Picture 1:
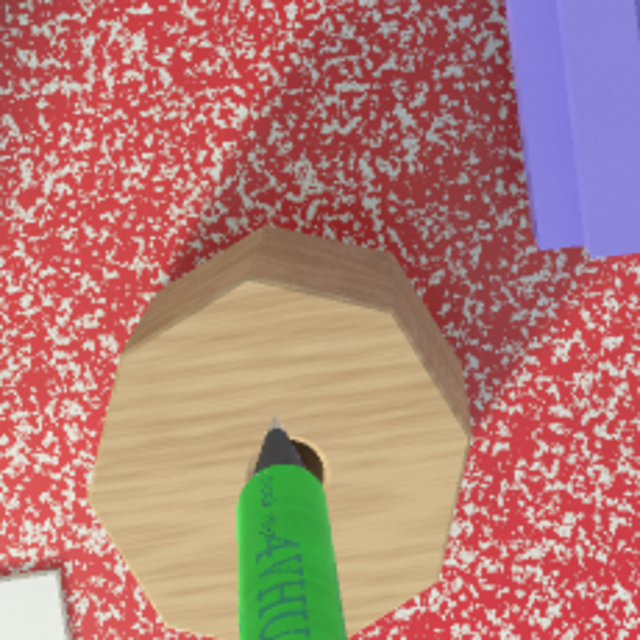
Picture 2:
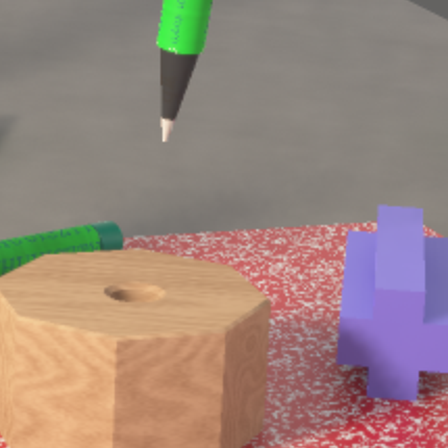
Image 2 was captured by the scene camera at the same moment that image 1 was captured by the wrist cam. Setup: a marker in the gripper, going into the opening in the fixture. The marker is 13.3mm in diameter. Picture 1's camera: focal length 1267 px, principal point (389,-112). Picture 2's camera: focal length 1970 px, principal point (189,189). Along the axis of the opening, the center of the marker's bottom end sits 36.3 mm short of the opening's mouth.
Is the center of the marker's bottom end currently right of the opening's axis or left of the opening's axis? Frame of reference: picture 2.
right
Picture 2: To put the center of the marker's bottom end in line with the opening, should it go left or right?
left
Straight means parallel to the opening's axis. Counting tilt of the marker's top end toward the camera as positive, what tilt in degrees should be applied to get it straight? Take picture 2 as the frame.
-5°
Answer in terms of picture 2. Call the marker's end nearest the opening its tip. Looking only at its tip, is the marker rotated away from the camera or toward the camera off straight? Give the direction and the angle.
Away from the camera, 5°
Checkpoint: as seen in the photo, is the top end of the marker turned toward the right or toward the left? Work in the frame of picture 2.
right
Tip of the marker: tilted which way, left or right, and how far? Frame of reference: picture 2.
7° to the left
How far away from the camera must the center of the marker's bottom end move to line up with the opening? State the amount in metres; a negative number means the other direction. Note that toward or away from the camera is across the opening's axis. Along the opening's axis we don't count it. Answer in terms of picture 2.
-0.0259
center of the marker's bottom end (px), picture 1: (274,420)
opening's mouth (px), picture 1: (288,478)
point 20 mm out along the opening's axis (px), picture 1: (279,529)
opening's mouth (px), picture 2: (134,292)
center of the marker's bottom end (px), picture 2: (164,141)
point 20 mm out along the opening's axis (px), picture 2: (137,222)
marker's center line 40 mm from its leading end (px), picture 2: (187,4)
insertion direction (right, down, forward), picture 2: [-0.05, 0.96, 0.27]
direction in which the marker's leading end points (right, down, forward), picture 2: [-0.16, 0.93, 0.34]
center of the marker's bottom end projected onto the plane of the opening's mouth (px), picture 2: (159,264)
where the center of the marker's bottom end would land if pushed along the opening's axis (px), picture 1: (291,343)
